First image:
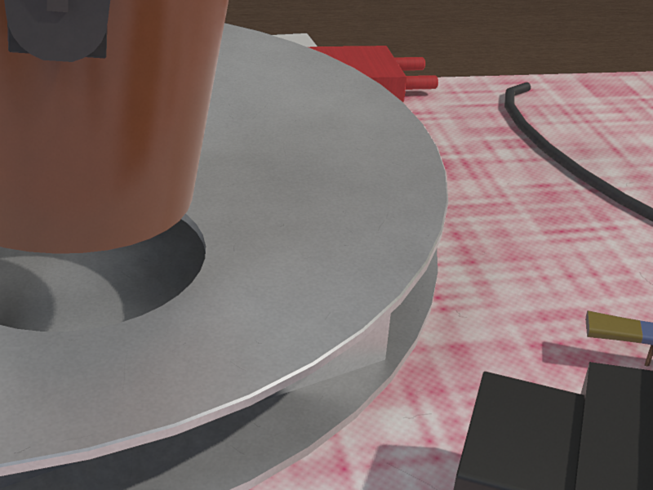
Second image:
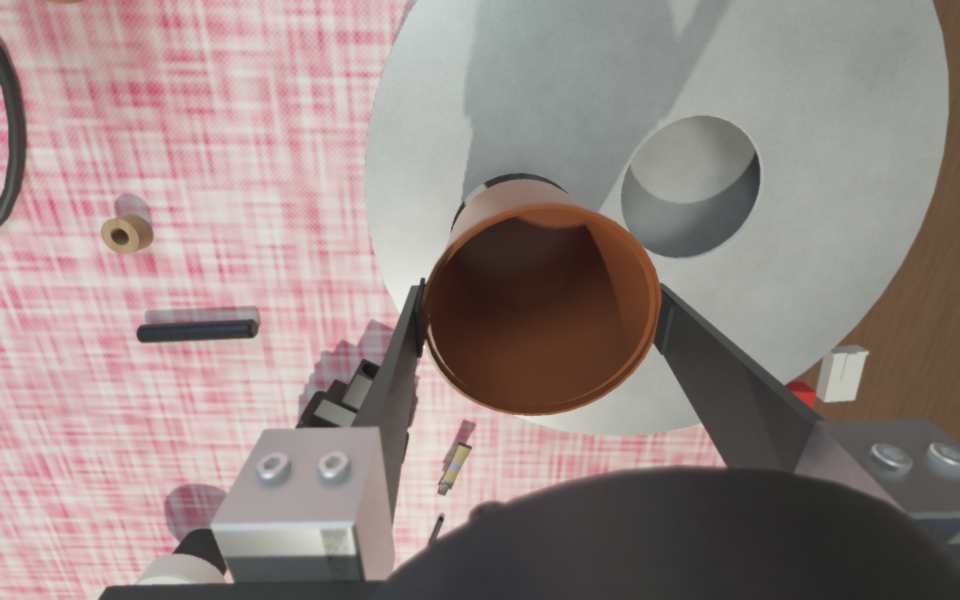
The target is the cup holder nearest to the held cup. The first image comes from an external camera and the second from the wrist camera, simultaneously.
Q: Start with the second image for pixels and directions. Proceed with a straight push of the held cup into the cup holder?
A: Not yet. Tilt the held cup's rear end 6° toward the top of the picture, pivoting on its leading end. Move the held cup 1.3 mm toward the bottom of the picture. Then push it straight in.
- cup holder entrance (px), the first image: (76, 251)
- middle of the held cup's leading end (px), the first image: (62, 184)
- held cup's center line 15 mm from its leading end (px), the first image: (63, 119)
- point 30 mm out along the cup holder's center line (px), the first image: (63, 128)
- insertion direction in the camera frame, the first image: [-0.06, 0.84, 0.54]
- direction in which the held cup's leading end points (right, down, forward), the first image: [-0.15, 0.85, 0.50]
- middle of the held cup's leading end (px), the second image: (520, 250)
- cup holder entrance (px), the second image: (517, 242)
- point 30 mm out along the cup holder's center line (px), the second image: (524, 263)
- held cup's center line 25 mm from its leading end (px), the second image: (527, 277)
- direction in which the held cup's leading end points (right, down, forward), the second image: [-0.02, -0.45, 0.89]
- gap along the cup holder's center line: 17.2 mm
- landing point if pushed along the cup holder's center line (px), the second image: (516, 239)
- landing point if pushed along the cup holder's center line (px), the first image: (70, 253)
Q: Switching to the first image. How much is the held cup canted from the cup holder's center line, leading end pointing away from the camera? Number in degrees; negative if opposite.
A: -1
